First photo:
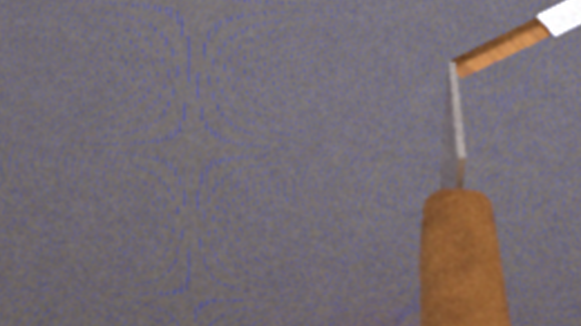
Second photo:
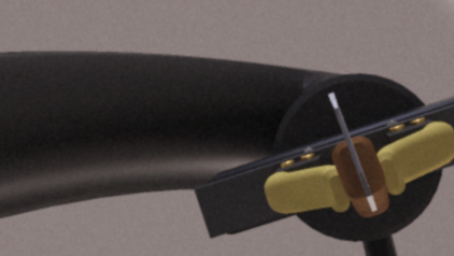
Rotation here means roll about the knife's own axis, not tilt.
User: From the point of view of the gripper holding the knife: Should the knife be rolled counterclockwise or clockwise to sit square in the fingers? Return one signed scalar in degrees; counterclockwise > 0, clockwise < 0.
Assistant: 3
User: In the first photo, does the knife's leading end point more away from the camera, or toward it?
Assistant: Away
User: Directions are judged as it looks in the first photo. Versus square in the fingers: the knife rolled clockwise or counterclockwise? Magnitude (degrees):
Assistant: Clockwise, 3°
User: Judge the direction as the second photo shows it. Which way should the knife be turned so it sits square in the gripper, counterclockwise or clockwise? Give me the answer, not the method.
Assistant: Clockwise
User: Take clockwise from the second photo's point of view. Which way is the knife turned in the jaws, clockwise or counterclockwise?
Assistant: Counterclockwise
